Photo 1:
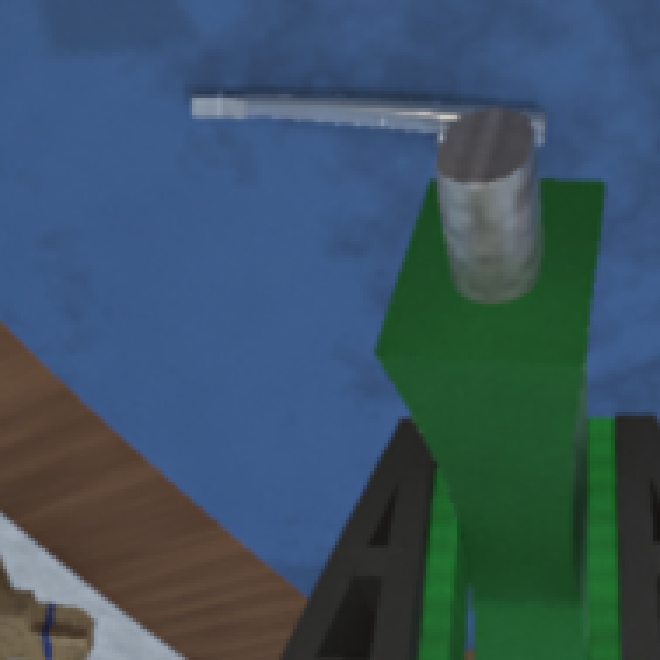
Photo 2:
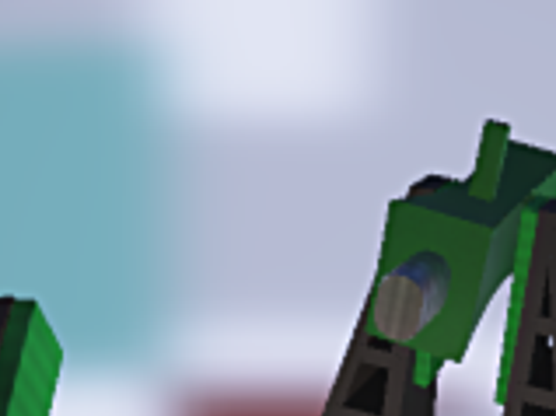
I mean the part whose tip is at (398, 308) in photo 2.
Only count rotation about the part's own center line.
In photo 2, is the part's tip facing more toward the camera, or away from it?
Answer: toward
